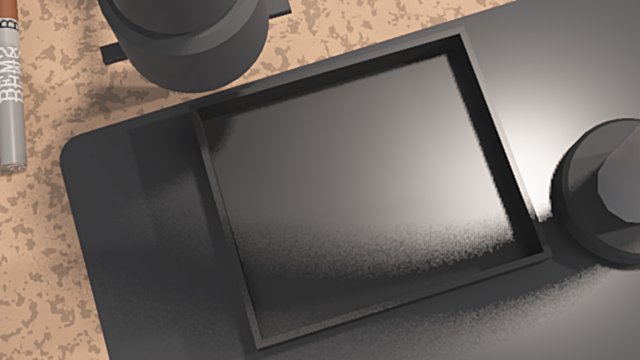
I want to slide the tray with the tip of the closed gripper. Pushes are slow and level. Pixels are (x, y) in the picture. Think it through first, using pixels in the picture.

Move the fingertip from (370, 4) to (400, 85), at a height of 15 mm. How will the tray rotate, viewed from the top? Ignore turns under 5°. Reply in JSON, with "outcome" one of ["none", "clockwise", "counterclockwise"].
Center of mass: (364, 186)
Looking along the push, its line passes 42 mm left of the center of mass.
Pushing on the left turns it clockwise.
Answer: {"outcome": "clockwise"}
